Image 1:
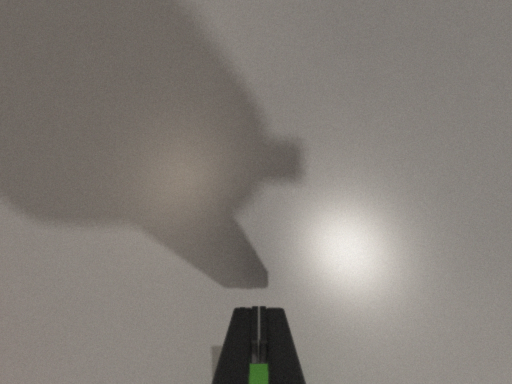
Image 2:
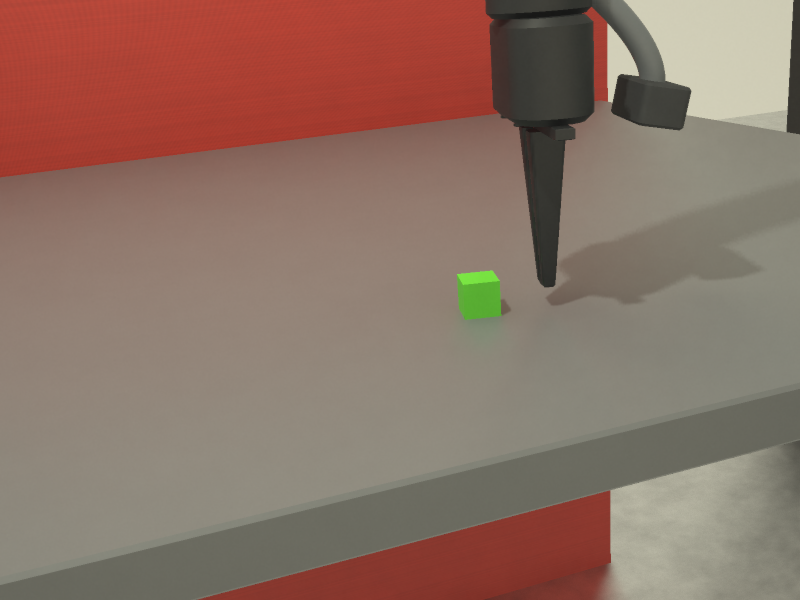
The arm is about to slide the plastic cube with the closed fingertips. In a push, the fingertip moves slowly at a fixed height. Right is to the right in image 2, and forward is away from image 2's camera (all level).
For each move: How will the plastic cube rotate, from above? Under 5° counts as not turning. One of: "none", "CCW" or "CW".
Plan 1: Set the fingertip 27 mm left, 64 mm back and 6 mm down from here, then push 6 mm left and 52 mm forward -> CCW
